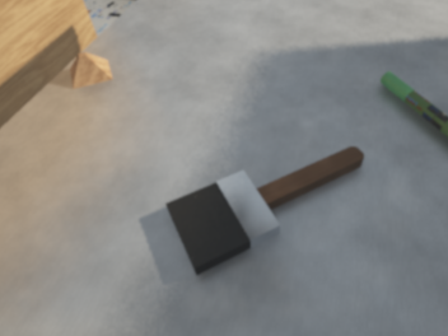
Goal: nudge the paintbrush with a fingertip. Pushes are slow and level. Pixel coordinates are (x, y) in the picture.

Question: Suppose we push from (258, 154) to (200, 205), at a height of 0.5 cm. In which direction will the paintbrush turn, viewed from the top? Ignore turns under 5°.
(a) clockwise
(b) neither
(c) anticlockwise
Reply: c
